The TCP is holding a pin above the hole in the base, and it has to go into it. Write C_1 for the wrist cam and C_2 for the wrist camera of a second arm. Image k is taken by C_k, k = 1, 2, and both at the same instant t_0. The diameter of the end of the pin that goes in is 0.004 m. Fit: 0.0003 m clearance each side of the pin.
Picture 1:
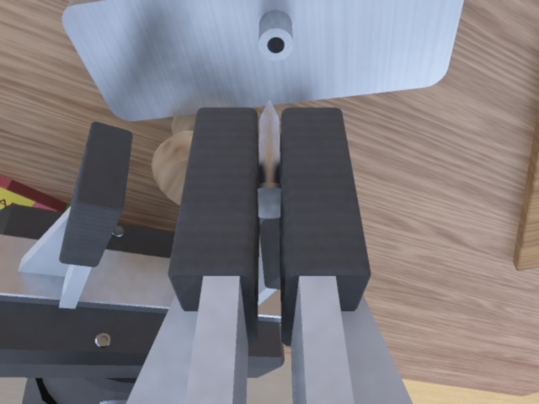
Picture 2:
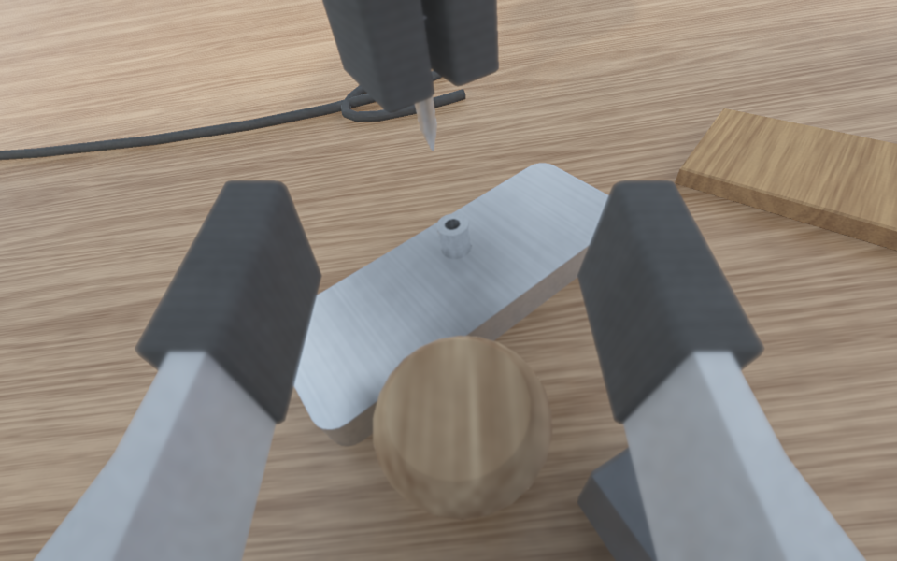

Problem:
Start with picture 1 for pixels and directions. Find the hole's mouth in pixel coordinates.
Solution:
[275, 45]

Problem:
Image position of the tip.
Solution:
[269, 101]

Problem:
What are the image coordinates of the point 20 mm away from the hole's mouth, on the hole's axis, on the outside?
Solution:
[276, 93]

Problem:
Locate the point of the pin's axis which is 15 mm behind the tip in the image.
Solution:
[269, 150]

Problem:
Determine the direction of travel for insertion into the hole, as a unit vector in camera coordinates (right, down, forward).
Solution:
[0.00, -0.78, 0.62]

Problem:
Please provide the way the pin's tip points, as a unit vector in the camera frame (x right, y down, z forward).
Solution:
[0.00, -0.78, 0.62]

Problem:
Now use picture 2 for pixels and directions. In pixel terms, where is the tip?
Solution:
[432, 150]

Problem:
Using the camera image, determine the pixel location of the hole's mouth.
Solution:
[452, 224]

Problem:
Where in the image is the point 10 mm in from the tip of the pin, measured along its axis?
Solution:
[425, 110]

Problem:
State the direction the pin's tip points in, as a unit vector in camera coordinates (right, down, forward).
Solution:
[0.12, 0.63, 0.76]

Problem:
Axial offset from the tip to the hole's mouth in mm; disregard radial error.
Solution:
24.1 mm

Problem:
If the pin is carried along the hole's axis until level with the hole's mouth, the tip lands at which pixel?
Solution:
[446, 225]

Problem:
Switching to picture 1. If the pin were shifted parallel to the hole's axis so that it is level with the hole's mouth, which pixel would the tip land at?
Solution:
[269, 42]

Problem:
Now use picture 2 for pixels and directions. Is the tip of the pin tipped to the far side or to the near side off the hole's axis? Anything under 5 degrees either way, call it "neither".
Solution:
neither

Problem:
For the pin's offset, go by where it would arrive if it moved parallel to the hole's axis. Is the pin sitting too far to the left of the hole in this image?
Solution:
Yes

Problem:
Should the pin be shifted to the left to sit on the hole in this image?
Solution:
No

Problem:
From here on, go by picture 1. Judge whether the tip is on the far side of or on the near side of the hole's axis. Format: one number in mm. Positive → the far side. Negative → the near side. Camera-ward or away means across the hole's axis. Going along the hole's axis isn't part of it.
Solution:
-0.7

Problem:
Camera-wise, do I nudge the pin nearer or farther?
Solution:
farther
